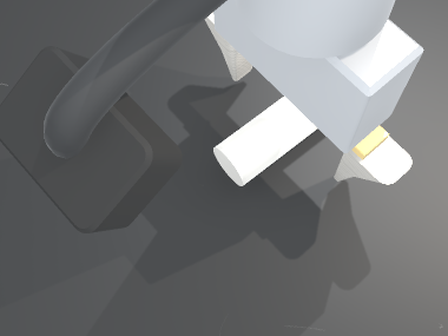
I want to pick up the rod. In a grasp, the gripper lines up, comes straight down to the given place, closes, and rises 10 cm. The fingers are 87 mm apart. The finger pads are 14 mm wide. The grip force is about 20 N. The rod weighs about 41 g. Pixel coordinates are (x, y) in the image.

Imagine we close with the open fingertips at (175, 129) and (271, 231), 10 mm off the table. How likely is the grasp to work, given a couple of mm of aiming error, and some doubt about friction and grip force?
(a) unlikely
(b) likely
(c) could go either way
c
